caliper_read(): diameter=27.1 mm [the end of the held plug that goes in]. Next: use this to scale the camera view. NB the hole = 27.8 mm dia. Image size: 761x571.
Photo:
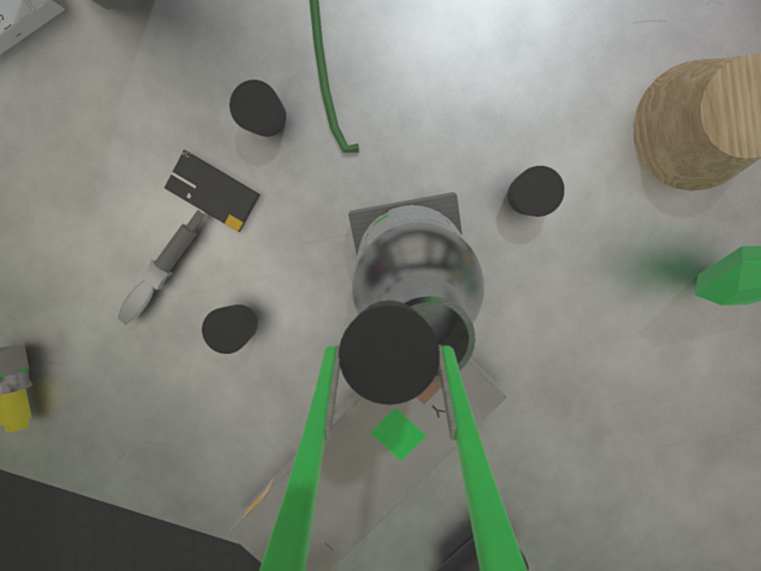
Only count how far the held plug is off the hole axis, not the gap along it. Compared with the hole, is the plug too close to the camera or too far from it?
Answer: Too close
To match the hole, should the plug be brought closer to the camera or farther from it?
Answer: Farther
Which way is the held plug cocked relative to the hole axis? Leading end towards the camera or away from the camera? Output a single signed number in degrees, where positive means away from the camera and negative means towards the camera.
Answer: 11
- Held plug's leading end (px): (389, 337)
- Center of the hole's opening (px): (428, 340)
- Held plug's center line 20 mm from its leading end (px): (389, 351)
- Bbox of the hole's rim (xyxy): [387, 302, 468, 377]
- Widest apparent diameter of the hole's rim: 81 px
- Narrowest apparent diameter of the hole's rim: 74 px
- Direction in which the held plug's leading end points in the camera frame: [0.01, -0.11, 0.99]
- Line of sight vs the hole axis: 25 degrees
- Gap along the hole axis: 2.6 mm
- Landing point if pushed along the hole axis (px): (389, 333)
